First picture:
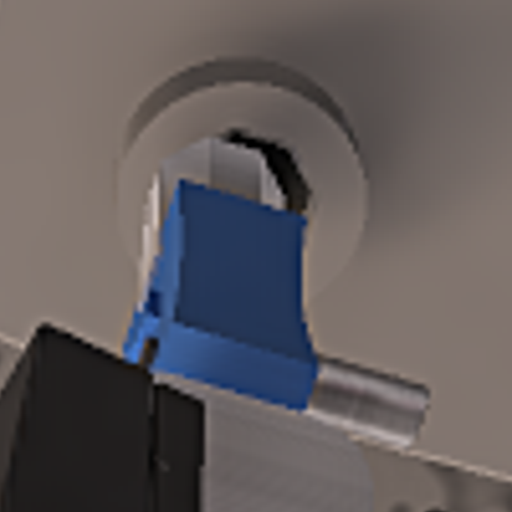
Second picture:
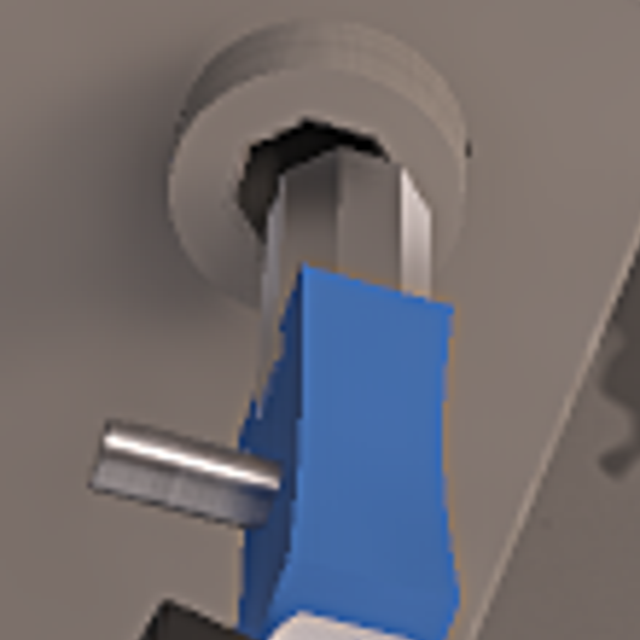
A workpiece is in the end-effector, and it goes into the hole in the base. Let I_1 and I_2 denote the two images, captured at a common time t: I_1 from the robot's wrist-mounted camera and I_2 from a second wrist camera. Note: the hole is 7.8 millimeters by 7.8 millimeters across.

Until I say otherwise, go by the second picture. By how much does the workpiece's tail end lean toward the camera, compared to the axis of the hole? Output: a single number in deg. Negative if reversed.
-0.4

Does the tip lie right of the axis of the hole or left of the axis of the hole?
right

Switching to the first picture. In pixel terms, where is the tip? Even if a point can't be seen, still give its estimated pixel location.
(215,198)

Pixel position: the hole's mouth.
(241,202)

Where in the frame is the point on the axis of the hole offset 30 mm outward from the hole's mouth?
(269,397)

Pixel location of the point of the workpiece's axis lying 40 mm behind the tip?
(213,466)

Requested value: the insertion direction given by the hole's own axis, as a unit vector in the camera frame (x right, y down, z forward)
[-0.05, -0.31, 0.95]

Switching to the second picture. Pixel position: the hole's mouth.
(316,199)

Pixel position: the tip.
(347,209)

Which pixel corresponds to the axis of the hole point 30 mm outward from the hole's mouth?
(275,550)

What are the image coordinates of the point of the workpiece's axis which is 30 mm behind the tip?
(339,570)

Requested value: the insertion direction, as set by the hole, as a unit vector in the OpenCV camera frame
[0.04, -0.56, 0.83]

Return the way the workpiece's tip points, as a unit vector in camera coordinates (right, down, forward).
[0.00, -0.57, 0.82]

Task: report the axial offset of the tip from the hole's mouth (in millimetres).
0.3 mm

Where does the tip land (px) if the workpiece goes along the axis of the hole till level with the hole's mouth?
(348,206)

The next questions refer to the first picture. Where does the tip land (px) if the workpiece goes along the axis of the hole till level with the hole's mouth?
(215,196)

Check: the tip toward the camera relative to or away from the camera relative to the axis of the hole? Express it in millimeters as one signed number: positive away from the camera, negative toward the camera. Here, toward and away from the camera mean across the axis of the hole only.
-0.6

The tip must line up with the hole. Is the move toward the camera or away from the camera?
away
